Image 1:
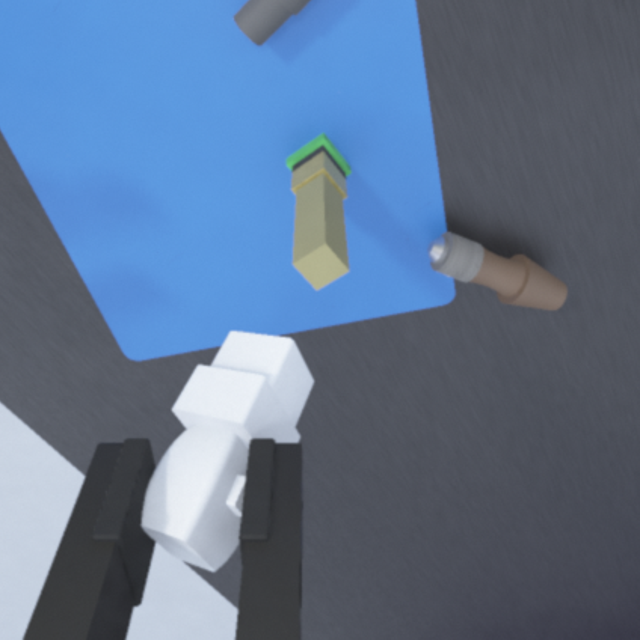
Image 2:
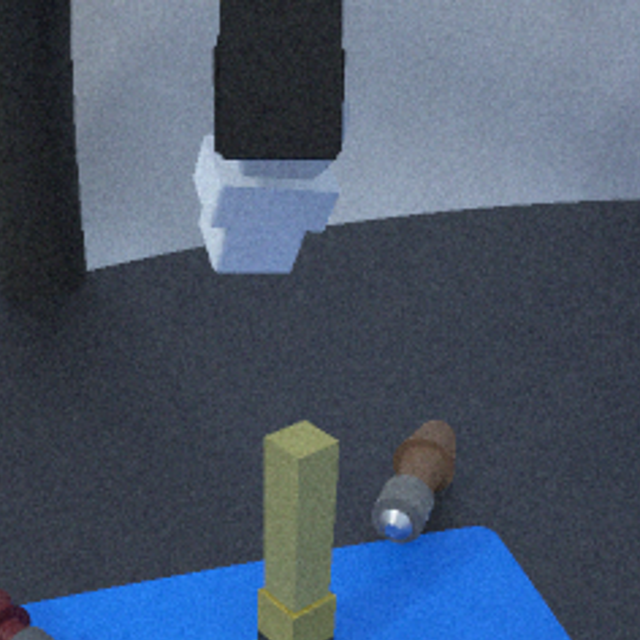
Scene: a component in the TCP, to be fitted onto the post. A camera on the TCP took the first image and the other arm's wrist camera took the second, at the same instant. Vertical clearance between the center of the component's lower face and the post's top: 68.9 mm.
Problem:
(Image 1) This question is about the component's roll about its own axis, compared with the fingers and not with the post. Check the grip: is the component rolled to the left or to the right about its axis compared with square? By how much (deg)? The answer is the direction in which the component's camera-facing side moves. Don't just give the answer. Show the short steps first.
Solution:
Across its leading end, its midline runs from (242, 352) to (304, 361)
Square in the fingers, that would run from (239, 345) to (306, 368)
So it's rolled about 18° to the left
So: 18° left
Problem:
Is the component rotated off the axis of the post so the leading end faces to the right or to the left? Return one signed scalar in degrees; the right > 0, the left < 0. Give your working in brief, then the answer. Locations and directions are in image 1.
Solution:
Leading end at (272, 356)
50 mm back along its center line: (183, 537)
If it were straight, that would be at (258, 526)
The difference has a component of 80.5 px to the left
At about 4.66 px/mm, that's 80.5 / 4.66 = 17.3 mm
Its back end leans asin(17.3 / 50) = 20° that way, so its leading end points to the right
So: 20
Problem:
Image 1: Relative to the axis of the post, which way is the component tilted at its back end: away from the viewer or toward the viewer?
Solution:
away
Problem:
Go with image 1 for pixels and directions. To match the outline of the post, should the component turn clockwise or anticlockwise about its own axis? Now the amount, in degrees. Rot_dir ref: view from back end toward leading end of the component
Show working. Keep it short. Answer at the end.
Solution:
Across its leading end, its midline runs from (242, 352) to (304, 361)
Matched to the post, that would run from (248, 360) to (298, 352)
So it's rolled about 21° clockwise
So: 21° anticlockwise
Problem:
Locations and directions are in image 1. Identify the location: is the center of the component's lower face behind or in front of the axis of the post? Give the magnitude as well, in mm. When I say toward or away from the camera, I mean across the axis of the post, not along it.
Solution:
16.8 mm in front
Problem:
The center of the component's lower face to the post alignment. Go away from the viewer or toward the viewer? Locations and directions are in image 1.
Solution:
away
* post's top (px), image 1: (321, 267)
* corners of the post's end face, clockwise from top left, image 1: (292, 264), (325, 243), (349, 271), (316, 290)
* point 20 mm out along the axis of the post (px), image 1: (321, 298)
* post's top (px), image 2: (302, 438)
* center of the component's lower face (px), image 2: (244, 246)
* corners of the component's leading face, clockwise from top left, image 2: (197, 220), (272, 222), (292, 273), (213, 272)
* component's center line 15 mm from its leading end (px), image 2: (258, 202)
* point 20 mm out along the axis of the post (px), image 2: (303, 382)
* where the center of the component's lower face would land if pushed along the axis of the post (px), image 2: (247, 465)
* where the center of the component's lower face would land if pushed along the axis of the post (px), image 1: (283, 230)
